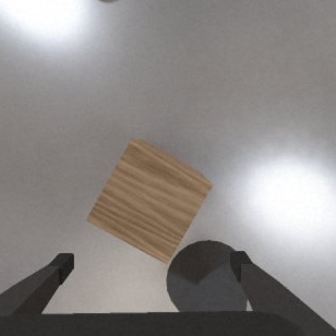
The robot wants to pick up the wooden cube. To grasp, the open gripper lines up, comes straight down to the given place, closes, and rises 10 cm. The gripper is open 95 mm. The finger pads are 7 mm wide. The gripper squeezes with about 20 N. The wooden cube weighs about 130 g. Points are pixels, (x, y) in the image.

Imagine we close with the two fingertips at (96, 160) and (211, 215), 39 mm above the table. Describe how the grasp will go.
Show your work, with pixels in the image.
Way in: clear.
The fingers overlap it by 22 mm from their tips.
Width at the pads: 60 mm
Once gripped, the pads press on it head-on.
Weight: about 130 g
Center of mass: (152, 191), 5 mm horizontally from the middle of where it's gripped
The pads can hold that.
Answer: It's held firmly, and lifts cleanly.
